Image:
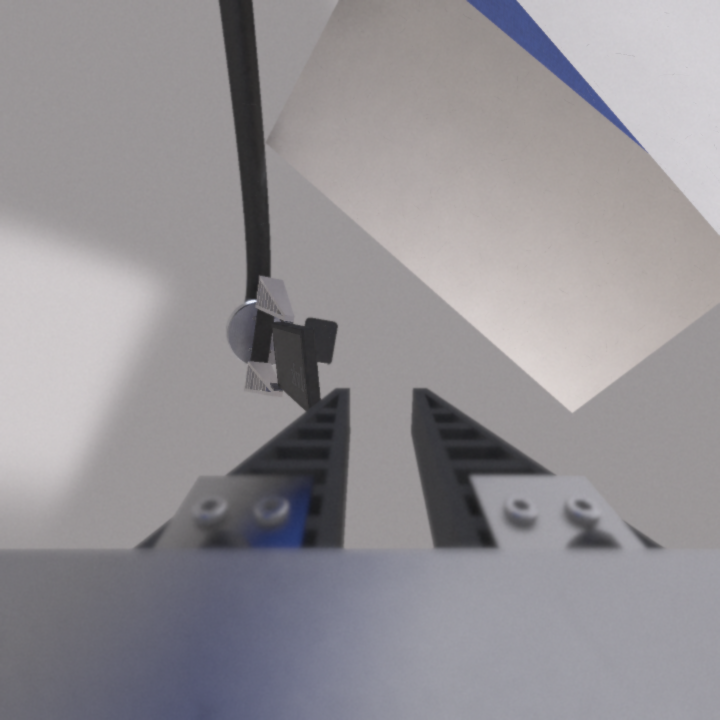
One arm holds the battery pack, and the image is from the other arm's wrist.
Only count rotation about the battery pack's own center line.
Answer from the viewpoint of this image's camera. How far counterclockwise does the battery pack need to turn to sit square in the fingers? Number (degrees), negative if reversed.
-14
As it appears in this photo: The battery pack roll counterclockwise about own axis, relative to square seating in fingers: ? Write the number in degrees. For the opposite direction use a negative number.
14
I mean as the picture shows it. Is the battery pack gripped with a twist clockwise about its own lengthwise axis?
No
